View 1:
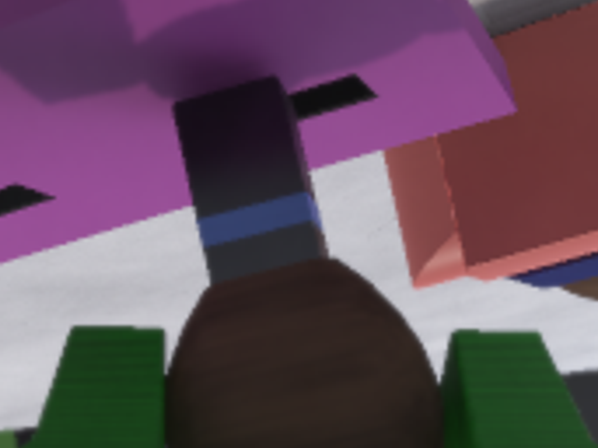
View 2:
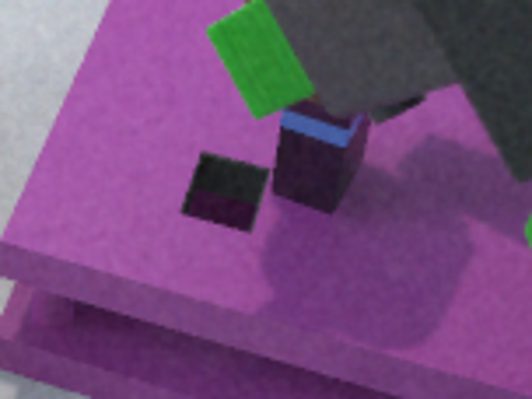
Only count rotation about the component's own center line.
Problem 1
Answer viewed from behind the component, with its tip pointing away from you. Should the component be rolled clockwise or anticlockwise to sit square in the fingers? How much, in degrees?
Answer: 14 degrees clockwise
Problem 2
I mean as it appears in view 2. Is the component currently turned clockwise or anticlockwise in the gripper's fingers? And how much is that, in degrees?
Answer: 14 degrees anticlockwise
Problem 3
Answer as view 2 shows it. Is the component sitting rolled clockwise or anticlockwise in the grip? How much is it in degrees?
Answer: 14 degrees anticlockwise
